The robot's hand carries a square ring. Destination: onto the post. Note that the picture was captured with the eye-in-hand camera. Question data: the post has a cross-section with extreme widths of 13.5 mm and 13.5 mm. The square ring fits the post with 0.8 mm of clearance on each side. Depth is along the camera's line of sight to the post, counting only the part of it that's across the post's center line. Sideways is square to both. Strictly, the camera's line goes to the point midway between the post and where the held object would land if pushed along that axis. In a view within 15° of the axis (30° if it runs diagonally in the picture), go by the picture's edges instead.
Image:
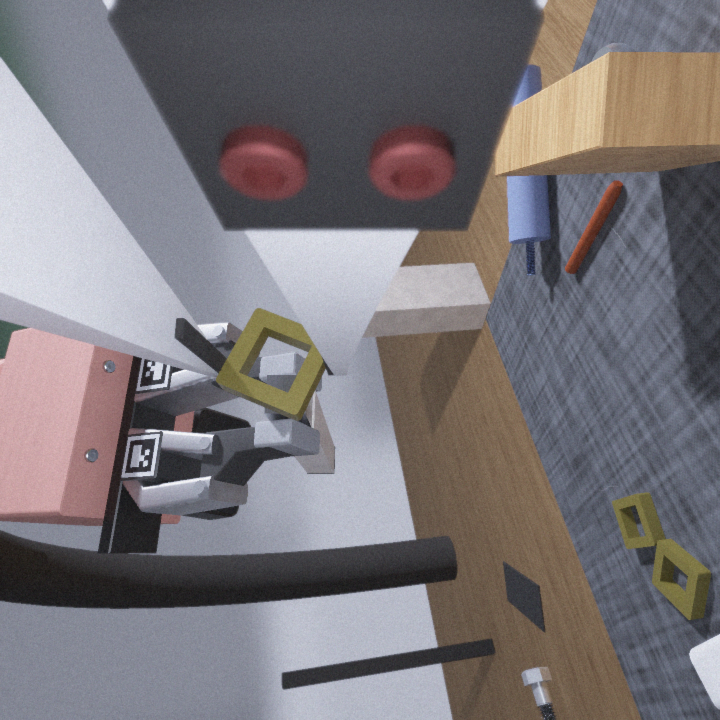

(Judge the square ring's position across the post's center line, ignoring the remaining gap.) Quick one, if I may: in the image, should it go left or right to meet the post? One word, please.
left
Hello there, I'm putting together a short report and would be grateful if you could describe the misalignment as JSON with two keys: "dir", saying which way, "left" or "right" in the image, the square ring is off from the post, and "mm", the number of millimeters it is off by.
{"dir": "right", "mm": 2}
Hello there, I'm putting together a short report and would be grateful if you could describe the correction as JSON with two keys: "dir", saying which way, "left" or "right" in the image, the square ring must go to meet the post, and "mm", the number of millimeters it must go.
{"dir": "left", "mm": 2}
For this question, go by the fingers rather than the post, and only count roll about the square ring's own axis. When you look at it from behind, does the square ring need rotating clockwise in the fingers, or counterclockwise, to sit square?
counterclockwise
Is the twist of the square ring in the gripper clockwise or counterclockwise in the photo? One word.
clockwise
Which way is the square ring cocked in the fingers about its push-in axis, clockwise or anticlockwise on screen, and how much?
clockwise, 23°
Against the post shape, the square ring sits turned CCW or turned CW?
CW
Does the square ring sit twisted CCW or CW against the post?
It sits twisted 23° CW.
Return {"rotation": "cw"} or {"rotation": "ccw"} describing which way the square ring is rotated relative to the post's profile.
{"rotation": "cw"}
